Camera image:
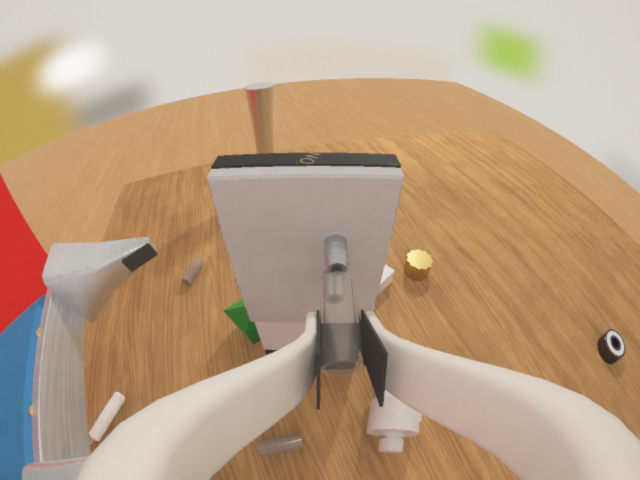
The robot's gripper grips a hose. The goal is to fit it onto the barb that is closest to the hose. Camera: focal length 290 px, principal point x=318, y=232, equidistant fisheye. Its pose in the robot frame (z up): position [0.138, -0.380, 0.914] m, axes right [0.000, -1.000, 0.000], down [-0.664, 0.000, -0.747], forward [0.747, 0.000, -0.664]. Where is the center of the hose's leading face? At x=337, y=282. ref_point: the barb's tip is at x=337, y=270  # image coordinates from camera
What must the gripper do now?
It's lined up and straight, so slide it straight on.
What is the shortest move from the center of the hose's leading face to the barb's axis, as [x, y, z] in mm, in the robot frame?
[0.0, 0.0, 0.0]
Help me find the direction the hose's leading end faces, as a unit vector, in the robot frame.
[1.00, 0.00, 0.00]
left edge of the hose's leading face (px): x=319, y=283
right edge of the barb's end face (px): x=347, y=269
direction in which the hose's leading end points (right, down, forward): [0.00, -0.66, 0.75]
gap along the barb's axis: 0.57 cm
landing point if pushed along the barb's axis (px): x=337, y=270
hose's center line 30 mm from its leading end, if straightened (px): x=342, y=366
